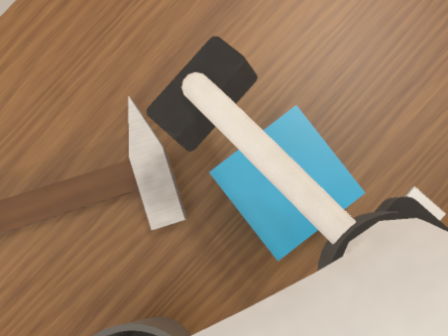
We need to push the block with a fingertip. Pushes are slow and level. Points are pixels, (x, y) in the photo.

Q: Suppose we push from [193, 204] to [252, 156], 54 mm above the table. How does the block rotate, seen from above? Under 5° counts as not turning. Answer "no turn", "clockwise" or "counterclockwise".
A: clockwise
